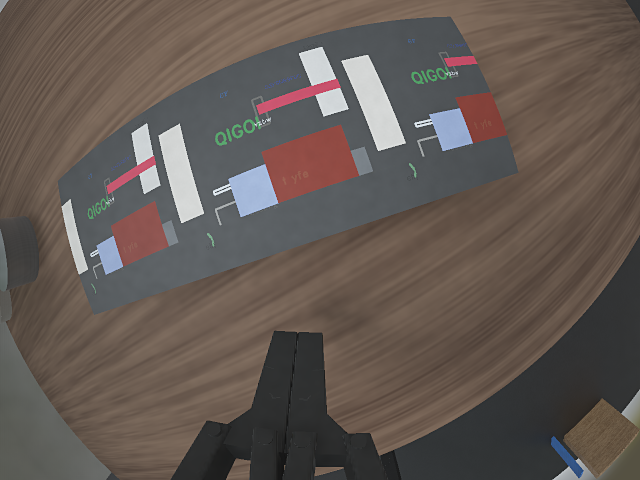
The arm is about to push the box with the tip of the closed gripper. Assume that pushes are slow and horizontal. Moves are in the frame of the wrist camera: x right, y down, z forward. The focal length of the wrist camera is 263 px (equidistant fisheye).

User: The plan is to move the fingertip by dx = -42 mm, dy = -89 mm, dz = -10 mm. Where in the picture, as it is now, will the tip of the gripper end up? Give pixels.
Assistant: (195, 125)

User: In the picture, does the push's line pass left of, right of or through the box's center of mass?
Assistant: Left of it

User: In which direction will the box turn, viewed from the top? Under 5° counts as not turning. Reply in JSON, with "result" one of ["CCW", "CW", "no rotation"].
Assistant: {"result": "CW"}
